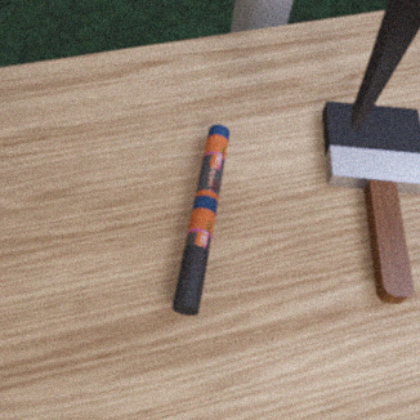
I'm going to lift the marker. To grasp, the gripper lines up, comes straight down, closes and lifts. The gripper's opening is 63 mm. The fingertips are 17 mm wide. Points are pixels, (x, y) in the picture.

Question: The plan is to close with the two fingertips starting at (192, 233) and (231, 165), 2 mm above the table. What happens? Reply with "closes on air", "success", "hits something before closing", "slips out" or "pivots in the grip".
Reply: hits something before closing
